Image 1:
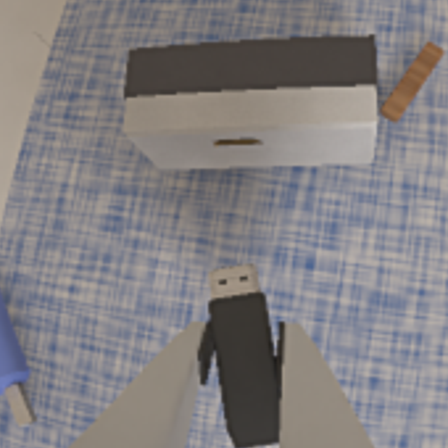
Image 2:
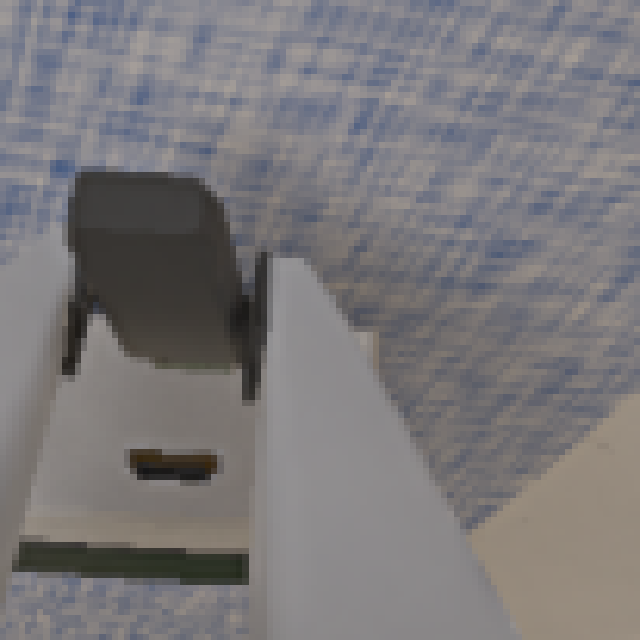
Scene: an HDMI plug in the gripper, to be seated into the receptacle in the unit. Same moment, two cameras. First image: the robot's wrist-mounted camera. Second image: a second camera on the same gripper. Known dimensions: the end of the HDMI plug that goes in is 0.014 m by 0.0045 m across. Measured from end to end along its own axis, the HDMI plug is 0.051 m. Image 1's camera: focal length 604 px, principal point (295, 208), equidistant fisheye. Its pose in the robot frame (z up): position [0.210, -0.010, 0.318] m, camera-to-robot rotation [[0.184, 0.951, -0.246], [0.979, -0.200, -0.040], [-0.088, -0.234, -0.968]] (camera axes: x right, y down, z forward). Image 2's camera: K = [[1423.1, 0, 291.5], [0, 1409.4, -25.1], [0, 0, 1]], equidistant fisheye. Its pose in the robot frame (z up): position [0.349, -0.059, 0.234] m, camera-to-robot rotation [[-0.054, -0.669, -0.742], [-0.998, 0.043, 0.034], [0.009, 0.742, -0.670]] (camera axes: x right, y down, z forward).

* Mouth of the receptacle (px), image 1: (237, 141)
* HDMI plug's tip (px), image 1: (232, 268)
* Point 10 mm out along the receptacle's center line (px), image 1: (236, 173)
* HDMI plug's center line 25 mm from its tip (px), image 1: (245, 353)
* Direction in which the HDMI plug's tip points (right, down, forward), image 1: [-0.18, -0.90, 0.39]
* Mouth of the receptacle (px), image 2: (173, 466)
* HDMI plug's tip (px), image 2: (196, 356)
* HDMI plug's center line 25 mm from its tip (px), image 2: (170, 291)
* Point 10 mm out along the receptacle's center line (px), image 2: (177, 441)
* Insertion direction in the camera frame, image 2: [-0.13, 0.67, 0.74]
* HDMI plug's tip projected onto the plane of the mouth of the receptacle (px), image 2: (178, 462)
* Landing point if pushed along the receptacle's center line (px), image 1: (235, 142)
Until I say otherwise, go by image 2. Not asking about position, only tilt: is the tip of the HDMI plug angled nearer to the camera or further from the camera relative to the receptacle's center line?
Further
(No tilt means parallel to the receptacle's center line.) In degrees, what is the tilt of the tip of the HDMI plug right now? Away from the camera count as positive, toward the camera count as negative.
+10°
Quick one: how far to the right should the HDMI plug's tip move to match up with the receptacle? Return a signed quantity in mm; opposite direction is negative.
-1
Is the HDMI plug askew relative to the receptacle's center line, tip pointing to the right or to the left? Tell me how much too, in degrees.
10° right
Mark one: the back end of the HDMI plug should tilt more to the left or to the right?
right
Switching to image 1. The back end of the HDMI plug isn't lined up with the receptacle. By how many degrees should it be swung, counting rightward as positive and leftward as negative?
-9°
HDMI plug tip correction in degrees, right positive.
9
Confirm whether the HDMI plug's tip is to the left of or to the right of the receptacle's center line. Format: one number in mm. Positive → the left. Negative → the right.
1
